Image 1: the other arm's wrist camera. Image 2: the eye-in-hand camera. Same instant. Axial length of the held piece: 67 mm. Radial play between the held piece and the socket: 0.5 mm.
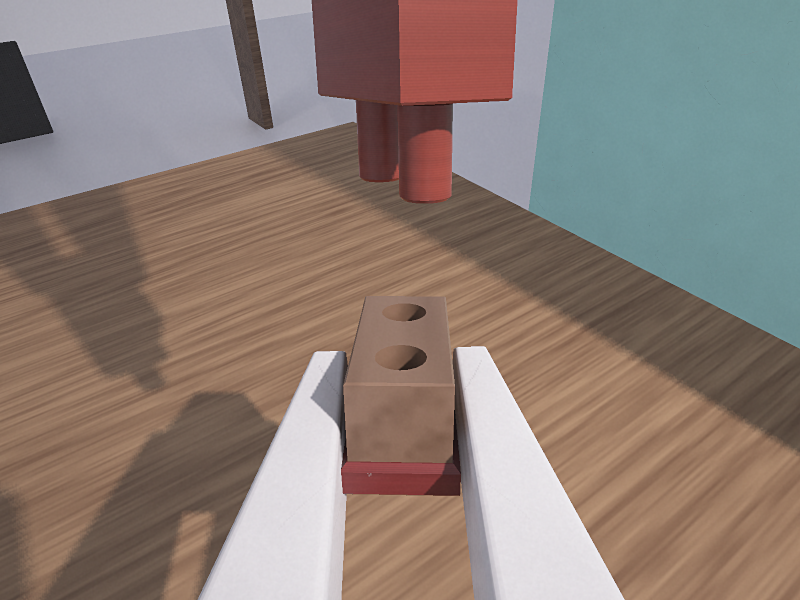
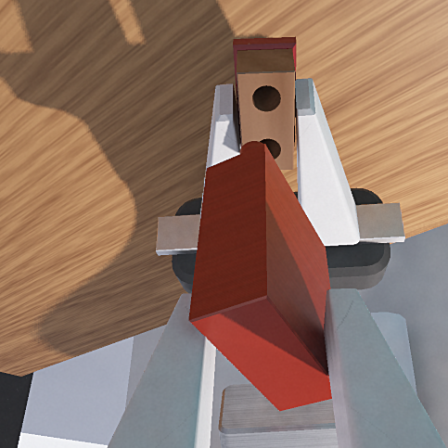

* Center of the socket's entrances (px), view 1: (402, 332)
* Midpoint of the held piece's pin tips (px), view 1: (401, 187)
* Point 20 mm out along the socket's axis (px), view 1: (401, 238)
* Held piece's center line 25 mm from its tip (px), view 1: (398, 37)
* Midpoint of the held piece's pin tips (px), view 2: (269, 176)
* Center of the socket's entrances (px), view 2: (267, 125)
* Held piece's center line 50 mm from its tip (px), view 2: (272, 302)
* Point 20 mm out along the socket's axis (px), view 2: (268, 158)
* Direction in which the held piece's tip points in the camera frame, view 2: [-0.01, -0.71, 0.70]
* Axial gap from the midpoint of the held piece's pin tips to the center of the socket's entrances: 29.6 mm
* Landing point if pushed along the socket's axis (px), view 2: (267, 125)
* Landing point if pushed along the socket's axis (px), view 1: (402, 332)

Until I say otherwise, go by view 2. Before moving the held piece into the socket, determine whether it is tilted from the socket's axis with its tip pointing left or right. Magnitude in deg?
Right, 0.6°

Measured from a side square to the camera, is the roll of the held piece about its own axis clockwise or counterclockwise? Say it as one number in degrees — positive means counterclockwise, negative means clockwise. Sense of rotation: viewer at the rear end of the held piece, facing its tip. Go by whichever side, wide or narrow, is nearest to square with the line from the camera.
24.8

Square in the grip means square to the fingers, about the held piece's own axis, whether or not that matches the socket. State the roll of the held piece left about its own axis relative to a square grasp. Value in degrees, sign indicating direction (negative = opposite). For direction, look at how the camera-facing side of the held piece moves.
24.8

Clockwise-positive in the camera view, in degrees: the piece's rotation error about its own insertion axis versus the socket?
-24.8°

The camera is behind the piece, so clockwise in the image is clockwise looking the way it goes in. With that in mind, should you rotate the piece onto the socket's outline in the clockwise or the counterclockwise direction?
Rotate it in the clockwise direction.
